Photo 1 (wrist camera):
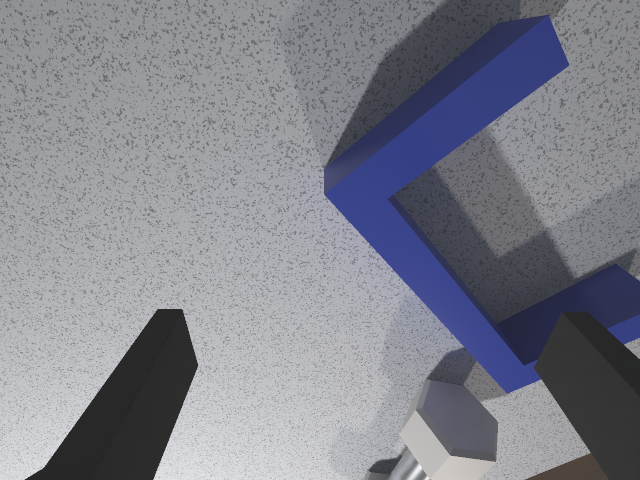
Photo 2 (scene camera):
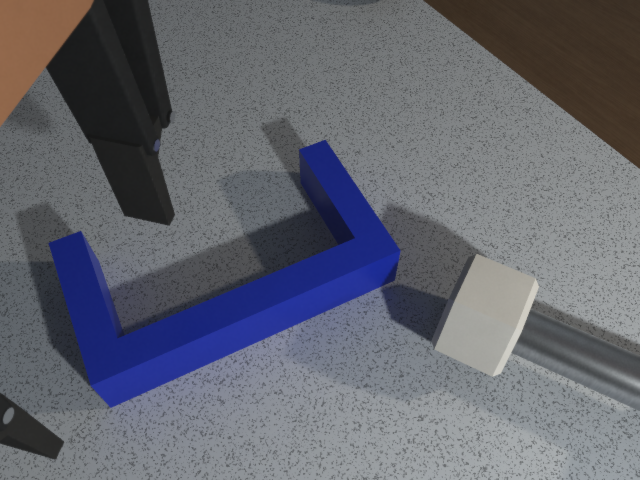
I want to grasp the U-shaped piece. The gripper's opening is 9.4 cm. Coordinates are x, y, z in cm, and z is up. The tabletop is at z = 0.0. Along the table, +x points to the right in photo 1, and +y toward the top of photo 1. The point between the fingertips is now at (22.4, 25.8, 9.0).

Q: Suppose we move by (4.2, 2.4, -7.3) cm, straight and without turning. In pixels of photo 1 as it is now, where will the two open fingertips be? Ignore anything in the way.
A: (339, 166) and (562, 168)

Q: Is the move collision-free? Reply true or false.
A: false
